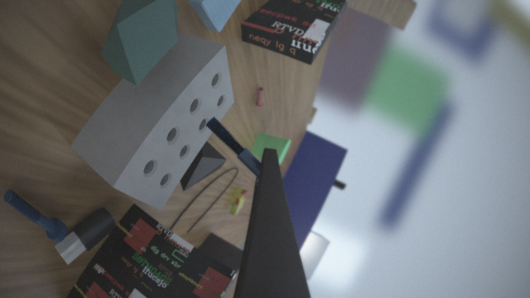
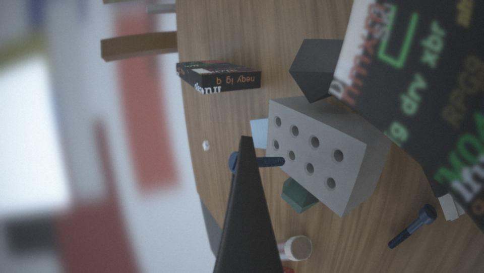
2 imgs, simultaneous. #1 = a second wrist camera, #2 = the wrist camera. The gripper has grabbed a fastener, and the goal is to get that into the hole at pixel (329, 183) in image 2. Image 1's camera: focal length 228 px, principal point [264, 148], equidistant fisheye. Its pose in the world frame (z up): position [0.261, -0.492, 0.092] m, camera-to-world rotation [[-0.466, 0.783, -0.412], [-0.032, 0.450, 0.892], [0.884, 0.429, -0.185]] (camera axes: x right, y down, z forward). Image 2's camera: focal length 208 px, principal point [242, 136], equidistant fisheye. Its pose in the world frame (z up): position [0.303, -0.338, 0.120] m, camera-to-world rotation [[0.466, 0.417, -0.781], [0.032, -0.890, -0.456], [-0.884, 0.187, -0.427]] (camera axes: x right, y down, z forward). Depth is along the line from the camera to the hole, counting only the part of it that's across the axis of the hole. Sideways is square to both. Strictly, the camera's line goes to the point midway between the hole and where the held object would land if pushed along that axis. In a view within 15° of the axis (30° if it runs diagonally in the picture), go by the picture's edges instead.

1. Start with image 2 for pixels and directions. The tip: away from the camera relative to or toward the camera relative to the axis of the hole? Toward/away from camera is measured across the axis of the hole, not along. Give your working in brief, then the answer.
Image 2: tip at [281, 161], hole at [329, 183]
Image 1: tip at [210, 121], hole at [150, 168]
Let g be the gap along the axis, d the offset away from image 2's camera, and s the offset downward in image 2
s ≈ -23.0 mm
In image 2 it looks 20.8 mm out along the axis: 0.72 g + 0.69 d + 0.09 s = 20.8
In image 1 it looks 10.0 mm out along the axis: 0.83 g - 0.37 d - 0.41 s = 10.0
Solving: g = 10.6 mm, d = 22.1 mm
Answer: away
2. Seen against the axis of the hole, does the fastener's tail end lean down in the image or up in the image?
up
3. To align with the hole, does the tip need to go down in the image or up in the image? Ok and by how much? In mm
down, 23.0 mm
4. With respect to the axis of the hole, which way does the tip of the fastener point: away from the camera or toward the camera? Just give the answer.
away
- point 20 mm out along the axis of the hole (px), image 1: [186, 192]
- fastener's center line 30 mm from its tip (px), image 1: [257, 168]
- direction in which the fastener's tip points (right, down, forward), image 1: [-0.70, -0.71, -0.07]
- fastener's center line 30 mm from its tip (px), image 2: [248, 162]
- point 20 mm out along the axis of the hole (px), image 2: [304, 196]
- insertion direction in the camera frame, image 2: [0.88, -0.19, 0.43]
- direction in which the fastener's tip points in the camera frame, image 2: [0.70, 0.07, 0.71]
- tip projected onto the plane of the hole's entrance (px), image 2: [294, 157]
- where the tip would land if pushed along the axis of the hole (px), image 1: [192, 112]
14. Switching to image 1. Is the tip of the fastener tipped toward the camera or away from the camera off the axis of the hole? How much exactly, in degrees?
toward, 18°
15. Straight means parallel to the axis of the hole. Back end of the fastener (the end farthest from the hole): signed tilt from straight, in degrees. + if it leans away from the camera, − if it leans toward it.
18°
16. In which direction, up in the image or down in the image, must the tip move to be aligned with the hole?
down
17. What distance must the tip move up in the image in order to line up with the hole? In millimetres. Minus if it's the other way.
-31.0
